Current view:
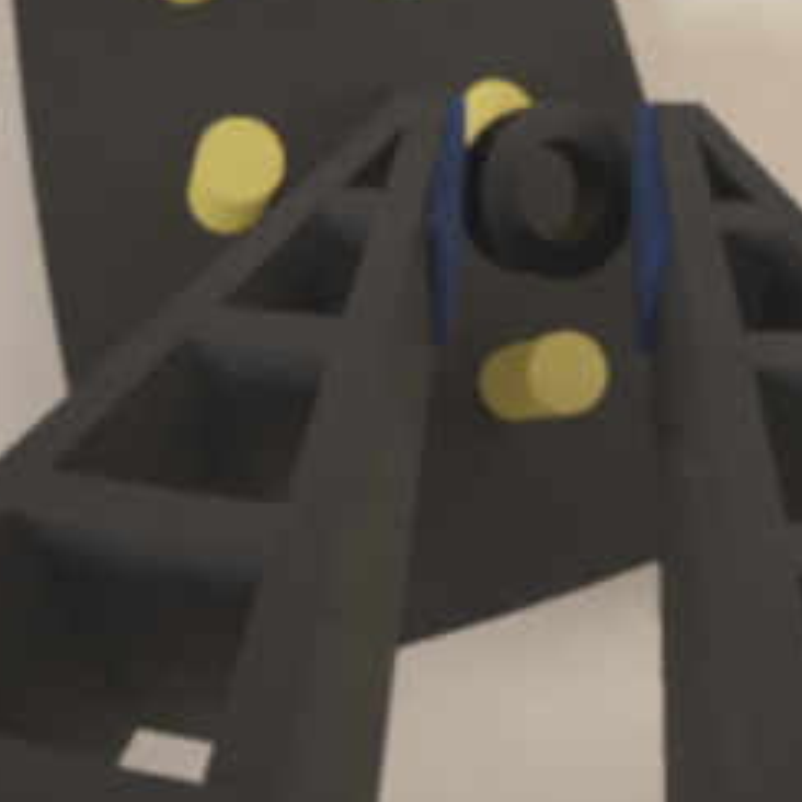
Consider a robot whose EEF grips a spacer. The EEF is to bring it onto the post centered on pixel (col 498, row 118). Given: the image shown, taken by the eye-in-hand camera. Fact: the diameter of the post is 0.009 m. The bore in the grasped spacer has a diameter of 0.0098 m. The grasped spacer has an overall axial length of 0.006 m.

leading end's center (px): x=532, y=191
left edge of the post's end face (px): x=460, y=113
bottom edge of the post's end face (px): x=498, y=156
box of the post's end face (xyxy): [460, 80, 535, 156]
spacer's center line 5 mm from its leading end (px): x=557, y=190
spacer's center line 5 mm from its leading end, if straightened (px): x=551, y=179
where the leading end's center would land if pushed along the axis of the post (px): x=493, y=217
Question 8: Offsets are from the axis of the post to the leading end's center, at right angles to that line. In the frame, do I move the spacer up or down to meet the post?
up
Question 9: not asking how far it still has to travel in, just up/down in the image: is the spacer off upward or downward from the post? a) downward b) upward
a
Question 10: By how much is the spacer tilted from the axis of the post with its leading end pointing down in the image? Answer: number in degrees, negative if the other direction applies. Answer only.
-12
